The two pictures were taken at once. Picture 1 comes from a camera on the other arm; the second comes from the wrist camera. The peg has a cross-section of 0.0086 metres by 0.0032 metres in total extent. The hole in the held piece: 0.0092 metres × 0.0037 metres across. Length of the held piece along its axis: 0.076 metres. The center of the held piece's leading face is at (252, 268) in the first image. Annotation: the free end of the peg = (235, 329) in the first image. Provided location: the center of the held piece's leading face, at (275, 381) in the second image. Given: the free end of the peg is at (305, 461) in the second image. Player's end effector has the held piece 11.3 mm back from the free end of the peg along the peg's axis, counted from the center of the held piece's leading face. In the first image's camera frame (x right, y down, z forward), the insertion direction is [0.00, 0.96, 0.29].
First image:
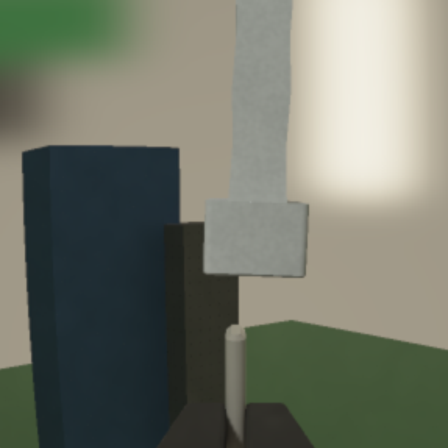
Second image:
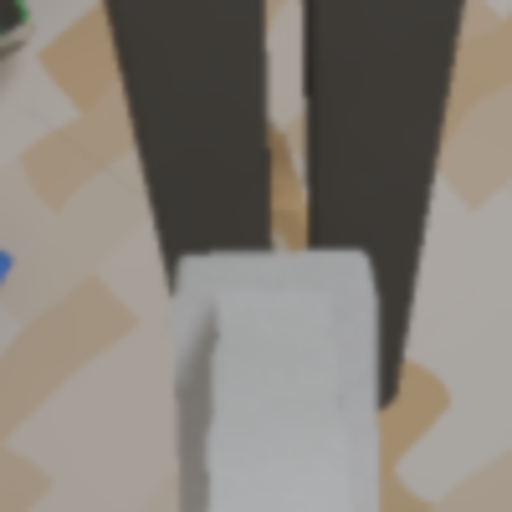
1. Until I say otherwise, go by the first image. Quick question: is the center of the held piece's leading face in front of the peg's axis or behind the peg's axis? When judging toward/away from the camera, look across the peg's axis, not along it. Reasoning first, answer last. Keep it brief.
The first image: leading end at (252, 268), peg at (235, 329)
The second image: leading end at (275, 381), peg at (305, 461)
Let g be the gap along the axis, d the offset away from the first image's camera, and s the offset to the right in the first image
s ≈ 2.6 mm
In the first image it looks 8.8 mm out along the axis: 0.97 g + 0.23 d = 8.8
In the second image it looks -6.0 mm out along the axis: 0.31 g + 0.94 d - 0.14 s = -6.0
Solving: g = 11.4 mm, d = -9.8 mm
Final answer: In front
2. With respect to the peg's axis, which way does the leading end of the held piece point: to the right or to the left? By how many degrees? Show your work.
Leading end at (252, 268)
30 mm back along its center line: (260, 59)
If it were straight, that would be at (253, 58)
The difference has a component of 7.1 px to the right
At about 7.18 px/mm, that's 7.1 / 7.18 = 1.0 mm
Its back end leans asin(1.0 / 30) = 2° that way, so its leading end points to the left
Final answer: Left, 2°
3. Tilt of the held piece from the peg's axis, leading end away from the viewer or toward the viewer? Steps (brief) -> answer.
Leading end at (252, 268)
30 mm back along its center line: (260, 59)
If it were straight, that would be at (253, 58)
The difference has a component of 0.9 px away from the viewer
At about 1.11 px/mm, that's 0.9 / 1.11 = 0.8 mm
Its back end leans asin(0.8 / 30) = 2° that way, so its leading end points toward the viewer
Final answer: Toward
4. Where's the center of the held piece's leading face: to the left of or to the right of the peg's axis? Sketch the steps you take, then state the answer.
Leading end at (252, 268), peg at (235, 329)
Gap along the axis ≈ 11.3 mm
Pushed straight on, it lands at (252, 344)
Its miss has a component of 16.8 px to the right
Scale that way ≈ 6.52 px/mm
Offset = 16.8 / 6.52 = 2.6 mm
Final answer: Right
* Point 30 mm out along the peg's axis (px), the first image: (235, 140)
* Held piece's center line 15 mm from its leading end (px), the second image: (277, 450)
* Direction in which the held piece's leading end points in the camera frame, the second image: [-0.05, -0.38, 0.93]
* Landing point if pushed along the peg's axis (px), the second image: (269, 340)
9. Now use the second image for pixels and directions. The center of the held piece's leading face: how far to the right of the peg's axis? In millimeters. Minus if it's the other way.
-1.2
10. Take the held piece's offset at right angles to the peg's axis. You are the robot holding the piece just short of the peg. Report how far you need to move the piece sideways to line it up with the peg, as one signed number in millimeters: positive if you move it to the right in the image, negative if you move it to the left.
+1.2 mm
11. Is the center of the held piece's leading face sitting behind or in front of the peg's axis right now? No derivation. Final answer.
In front
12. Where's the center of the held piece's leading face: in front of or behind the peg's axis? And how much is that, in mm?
In front, 10.0 mm
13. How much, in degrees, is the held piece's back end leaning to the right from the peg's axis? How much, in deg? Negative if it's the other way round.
-2
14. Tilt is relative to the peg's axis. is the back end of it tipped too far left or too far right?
left
